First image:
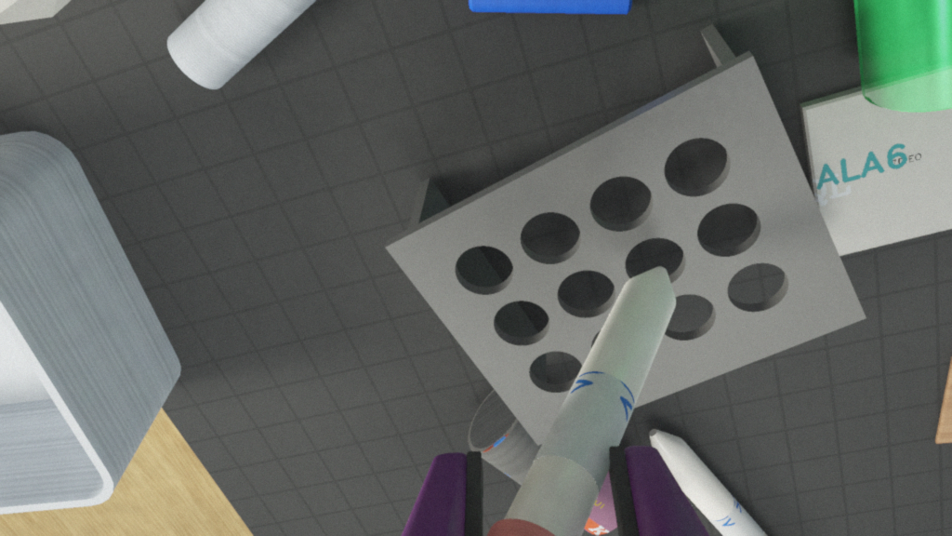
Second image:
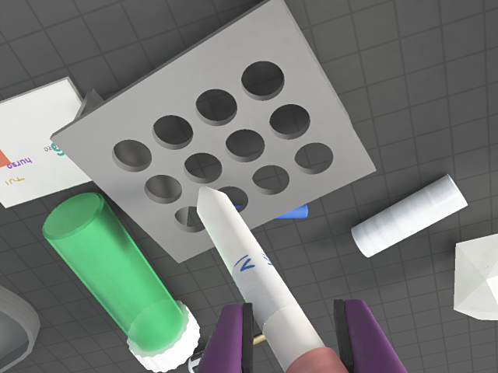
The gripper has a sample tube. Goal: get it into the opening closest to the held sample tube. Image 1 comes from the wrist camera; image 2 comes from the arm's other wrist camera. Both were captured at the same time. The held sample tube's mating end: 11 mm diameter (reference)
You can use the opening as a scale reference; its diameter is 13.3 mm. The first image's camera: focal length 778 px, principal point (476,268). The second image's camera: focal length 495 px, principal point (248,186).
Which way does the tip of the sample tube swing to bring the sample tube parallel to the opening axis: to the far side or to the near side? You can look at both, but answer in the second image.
near side
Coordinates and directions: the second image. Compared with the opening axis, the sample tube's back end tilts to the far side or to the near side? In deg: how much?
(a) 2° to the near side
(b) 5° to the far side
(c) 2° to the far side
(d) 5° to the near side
d
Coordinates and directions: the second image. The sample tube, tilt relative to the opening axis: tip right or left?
left
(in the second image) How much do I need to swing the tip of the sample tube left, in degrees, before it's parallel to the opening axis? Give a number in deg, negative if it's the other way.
-21
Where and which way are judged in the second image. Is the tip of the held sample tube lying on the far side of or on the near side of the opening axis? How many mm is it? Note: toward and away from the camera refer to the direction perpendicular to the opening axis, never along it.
2.8 mm to the far side
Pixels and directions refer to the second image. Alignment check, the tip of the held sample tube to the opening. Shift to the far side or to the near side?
near side
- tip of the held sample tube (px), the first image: (660,272)
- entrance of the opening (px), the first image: (655,263)
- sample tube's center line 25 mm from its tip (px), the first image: (627,342)
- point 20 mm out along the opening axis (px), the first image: (668,317)
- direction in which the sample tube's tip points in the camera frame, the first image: [0.42, -0.53, 0.74]
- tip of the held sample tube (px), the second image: (203,189)
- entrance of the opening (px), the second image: (202,168)
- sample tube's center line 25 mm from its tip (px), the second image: (230,234)
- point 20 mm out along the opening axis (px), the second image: (199,206)
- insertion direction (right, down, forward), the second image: [-0.03, -0.62, 0.79]
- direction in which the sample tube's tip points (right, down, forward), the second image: [-0.39, -0.53, 0.75]
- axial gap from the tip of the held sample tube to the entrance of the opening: 7.9 mm
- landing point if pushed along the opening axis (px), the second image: (204,175)
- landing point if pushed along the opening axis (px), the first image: (655,252)
